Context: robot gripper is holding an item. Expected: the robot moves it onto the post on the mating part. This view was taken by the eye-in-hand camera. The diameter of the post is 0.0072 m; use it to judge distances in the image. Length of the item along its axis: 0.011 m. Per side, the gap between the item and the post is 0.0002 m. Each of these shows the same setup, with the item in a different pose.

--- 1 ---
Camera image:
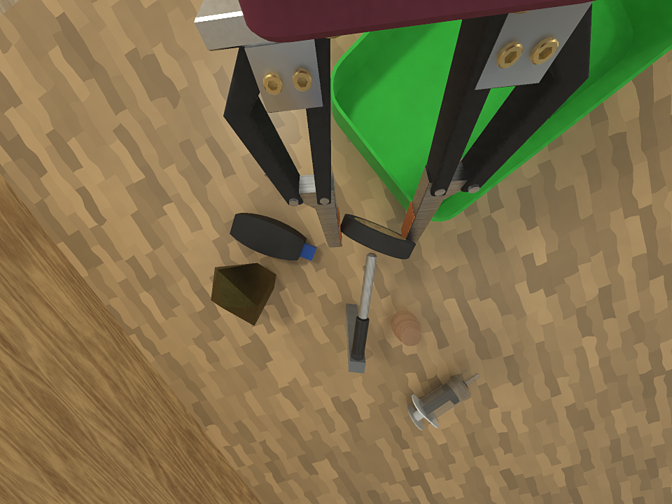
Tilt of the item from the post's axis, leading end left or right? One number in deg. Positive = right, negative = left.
-16
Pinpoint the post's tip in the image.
(372, 253)
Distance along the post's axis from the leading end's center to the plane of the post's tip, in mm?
7.3 mm

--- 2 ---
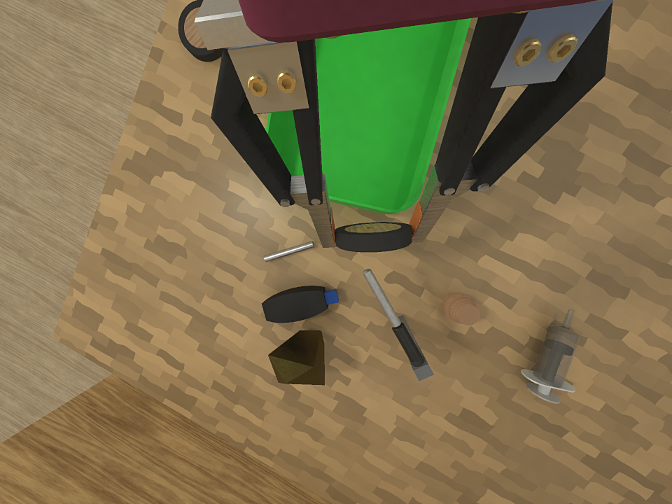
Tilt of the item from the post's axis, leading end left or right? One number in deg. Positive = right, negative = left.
-26
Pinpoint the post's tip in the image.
(365, 270)
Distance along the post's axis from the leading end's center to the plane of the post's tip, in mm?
16.8 mm

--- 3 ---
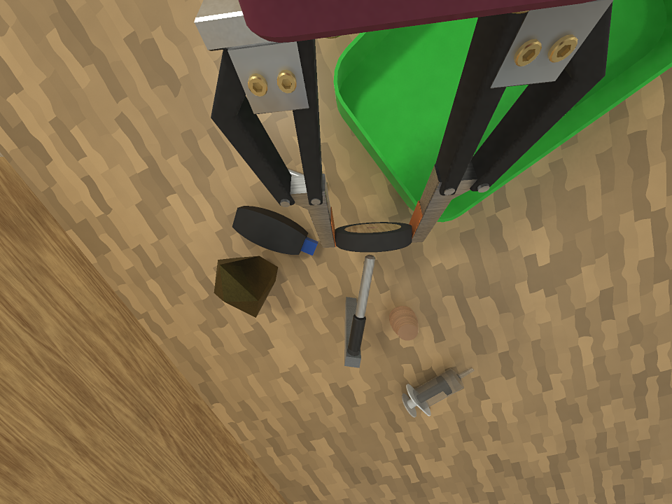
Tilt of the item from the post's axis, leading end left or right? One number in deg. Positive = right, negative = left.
11
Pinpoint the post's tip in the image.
(370, 255)
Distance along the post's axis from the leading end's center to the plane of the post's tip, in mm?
8.8 mm

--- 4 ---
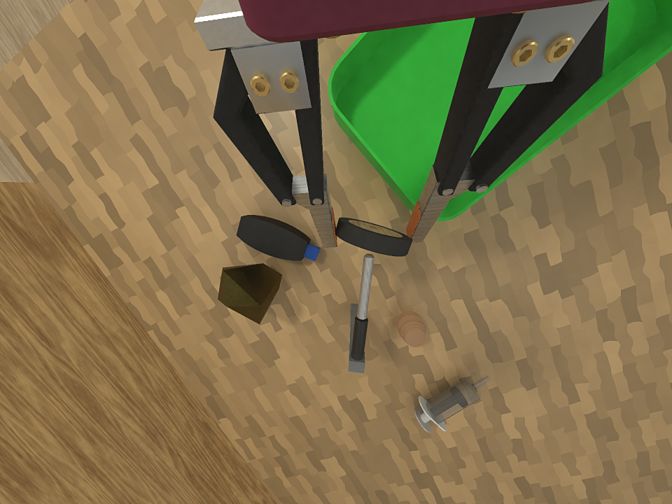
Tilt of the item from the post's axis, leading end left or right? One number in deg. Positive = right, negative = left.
-11
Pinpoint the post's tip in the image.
(369, 254)
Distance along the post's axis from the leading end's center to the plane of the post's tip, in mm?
7.9 mm

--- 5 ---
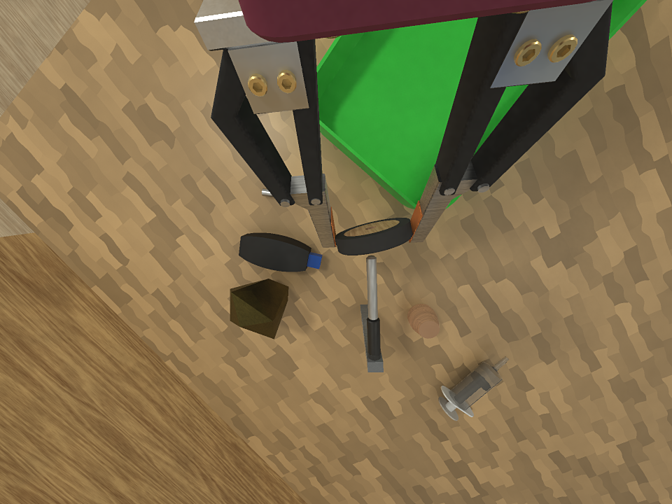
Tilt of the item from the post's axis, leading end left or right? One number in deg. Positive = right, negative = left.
10
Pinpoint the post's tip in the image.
(371, 256)
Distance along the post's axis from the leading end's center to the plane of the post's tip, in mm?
9.8 mm

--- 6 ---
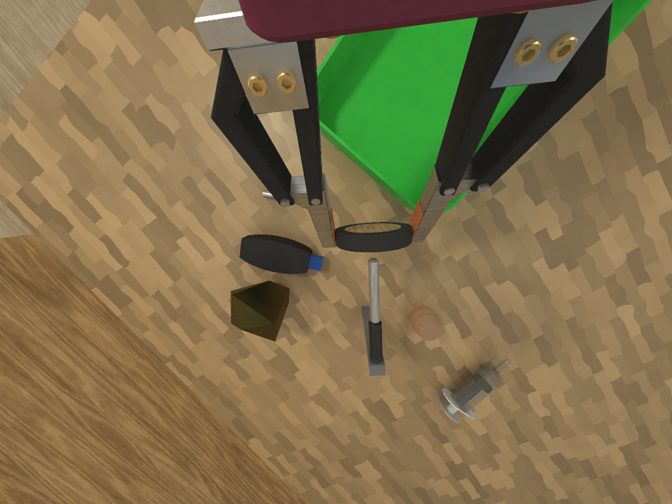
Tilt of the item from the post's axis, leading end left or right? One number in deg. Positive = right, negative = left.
0
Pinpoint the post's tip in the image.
(373, 258)
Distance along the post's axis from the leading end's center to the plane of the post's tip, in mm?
11.4 mm

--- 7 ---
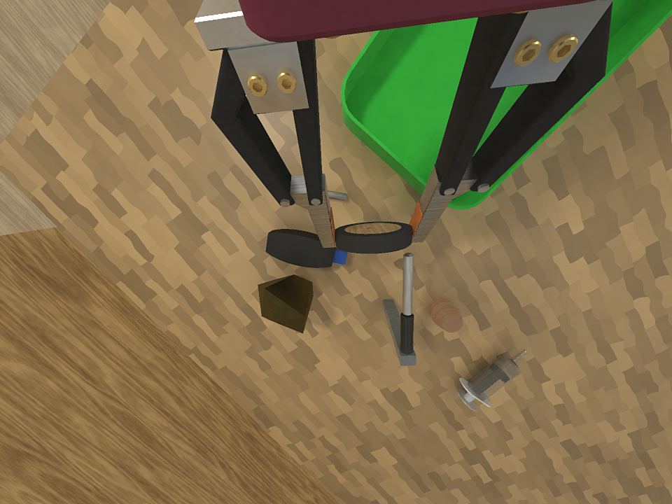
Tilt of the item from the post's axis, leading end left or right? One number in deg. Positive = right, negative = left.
0
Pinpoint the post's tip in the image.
(408, 253)
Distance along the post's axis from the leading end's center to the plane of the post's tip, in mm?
10.8 mm
